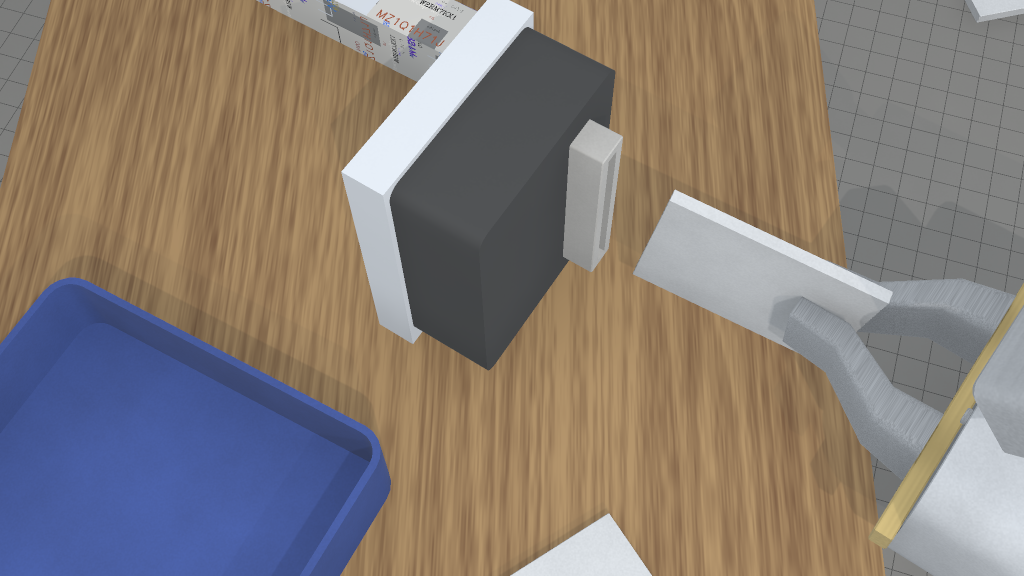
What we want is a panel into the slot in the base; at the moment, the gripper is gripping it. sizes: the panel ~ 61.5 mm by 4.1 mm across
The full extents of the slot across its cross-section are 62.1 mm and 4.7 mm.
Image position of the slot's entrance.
(606, 209)
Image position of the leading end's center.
(651, 234)
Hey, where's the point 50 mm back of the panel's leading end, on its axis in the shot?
(792, 301)
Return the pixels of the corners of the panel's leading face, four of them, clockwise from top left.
(674, 189), (669, 200), (632, 273), (636, 264)
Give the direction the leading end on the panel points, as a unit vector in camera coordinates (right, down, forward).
[-0.90, -0.43, 0.08]
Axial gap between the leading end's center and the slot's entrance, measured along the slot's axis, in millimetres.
17 mm
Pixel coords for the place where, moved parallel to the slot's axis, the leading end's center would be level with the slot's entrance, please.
(607, 210)
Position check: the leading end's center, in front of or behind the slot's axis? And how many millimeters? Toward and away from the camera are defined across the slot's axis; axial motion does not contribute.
Behind, 2 mm
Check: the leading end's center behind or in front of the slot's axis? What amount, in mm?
Behind, 2 mm
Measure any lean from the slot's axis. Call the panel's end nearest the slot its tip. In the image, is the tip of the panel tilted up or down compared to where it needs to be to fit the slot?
down
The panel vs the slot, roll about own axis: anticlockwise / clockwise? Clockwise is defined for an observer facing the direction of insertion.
Anticlockwise
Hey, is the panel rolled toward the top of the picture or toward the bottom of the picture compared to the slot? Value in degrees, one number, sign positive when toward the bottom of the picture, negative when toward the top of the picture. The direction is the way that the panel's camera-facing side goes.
4
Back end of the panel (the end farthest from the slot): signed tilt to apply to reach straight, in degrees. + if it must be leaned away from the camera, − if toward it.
-11°
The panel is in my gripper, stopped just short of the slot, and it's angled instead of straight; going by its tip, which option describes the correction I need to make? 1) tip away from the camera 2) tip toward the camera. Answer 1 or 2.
1
